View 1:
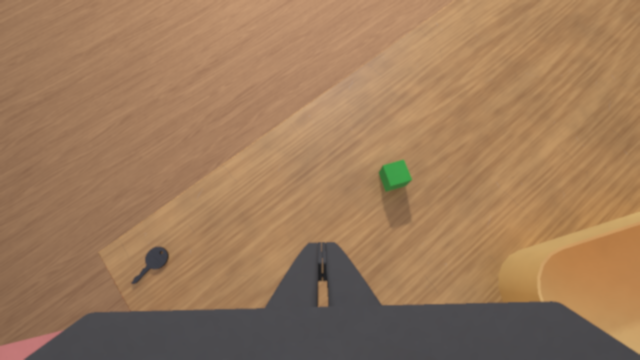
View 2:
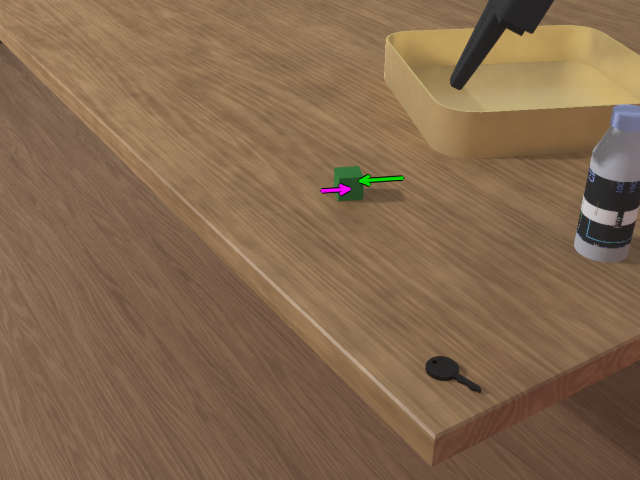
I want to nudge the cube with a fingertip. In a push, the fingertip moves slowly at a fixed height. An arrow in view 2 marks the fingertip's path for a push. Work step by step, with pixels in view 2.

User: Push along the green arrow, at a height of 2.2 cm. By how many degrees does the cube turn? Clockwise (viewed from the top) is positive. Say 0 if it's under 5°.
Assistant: Center of mass: (348, 183)
Path: (402, 178) to (360, 180)
Looking along the push, its line passes 1.2 cm left of the center of mass.
Pushing on the left turns it clockwise.
Answer: 16
